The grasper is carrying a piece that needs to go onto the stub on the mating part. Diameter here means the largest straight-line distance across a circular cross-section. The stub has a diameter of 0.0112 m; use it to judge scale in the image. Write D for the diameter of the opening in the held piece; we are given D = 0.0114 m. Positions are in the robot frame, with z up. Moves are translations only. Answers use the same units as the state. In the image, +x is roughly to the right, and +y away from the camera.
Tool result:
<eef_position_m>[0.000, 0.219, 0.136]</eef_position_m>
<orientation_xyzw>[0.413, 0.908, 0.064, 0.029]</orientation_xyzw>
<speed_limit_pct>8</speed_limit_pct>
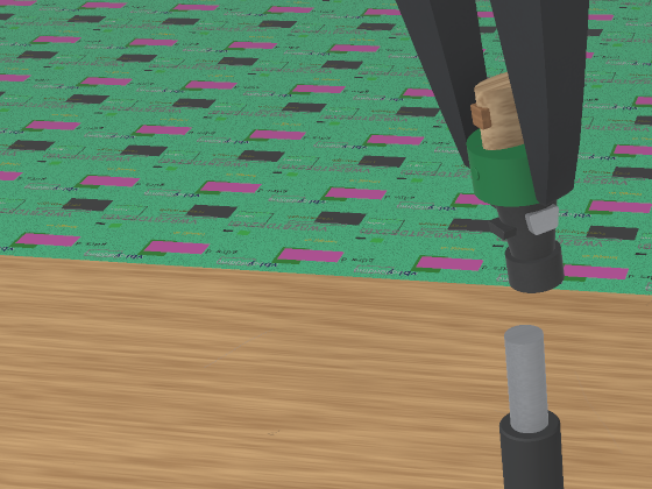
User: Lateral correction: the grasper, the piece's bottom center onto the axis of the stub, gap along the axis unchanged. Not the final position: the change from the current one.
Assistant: [-0.004, -0.003, 0.000]
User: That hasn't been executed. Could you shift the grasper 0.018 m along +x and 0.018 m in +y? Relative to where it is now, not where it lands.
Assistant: [0.018, 0.018, 0.000]
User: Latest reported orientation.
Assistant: [0.413, 0.908, 0.064, 0.029]
